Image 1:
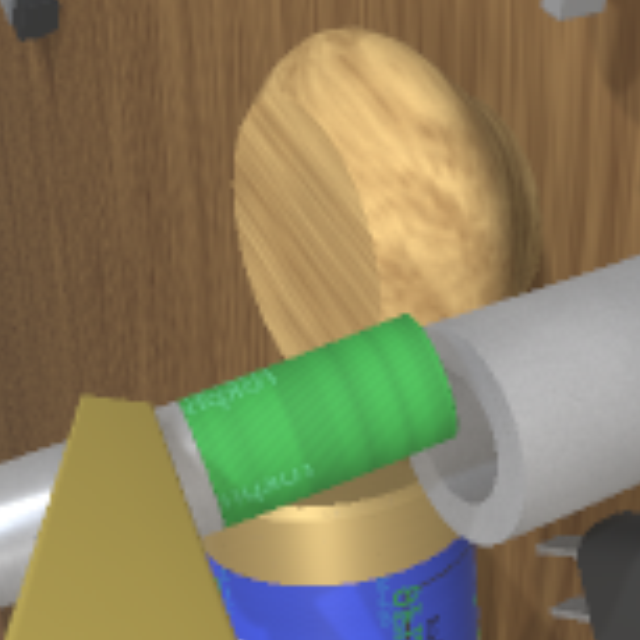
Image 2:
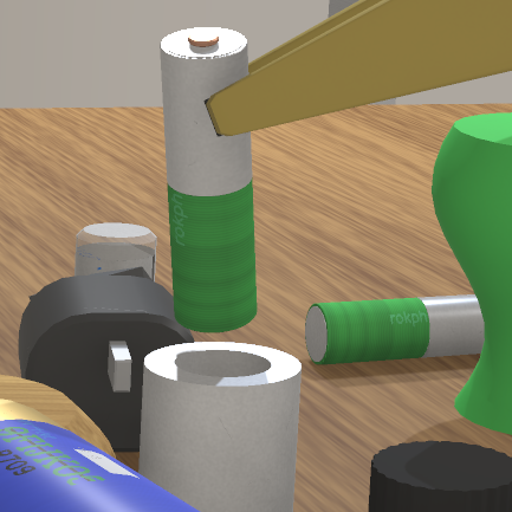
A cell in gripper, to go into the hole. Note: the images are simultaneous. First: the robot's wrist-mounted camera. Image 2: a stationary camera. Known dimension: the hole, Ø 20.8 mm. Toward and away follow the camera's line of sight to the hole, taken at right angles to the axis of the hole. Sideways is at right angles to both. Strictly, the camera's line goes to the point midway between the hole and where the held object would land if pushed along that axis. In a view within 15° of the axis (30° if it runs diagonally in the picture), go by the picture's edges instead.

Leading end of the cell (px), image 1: (430, 375)
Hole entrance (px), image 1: (456, 436)
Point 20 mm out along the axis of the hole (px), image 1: (336, 478)
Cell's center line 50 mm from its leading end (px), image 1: (82, 507)
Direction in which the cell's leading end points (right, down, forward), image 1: [0.94, -0.33, 0.08]
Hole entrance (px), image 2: (223, 363)
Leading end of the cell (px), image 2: (215, 313)
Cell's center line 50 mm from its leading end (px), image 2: (206, 107)
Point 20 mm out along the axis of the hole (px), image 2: (228, 272)
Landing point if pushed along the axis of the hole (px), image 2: (214, 344)
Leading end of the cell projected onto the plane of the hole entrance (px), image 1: (473, 360)
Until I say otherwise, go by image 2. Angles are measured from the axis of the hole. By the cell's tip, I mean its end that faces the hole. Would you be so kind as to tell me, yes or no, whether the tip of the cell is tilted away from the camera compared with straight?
Yes
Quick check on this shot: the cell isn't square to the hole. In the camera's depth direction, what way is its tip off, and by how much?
Away from the camera, 14.7°
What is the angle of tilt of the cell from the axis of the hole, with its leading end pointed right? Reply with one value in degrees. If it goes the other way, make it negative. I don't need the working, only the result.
4.9
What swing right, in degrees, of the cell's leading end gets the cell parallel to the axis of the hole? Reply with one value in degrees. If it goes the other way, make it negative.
-4.9
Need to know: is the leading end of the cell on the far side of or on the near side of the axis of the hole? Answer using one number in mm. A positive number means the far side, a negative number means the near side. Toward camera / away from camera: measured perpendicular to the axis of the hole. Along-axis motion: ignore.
14.7
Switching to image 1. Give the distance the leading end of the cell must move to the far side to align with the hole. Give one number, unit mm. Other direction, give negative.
11.5
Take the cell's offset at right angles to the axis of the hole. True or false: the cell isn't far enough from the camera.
True
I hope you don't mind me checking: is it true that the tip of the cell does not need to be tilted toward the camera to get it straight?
Yes
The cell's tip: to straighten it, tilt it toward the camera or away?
Away, by 15.1°.
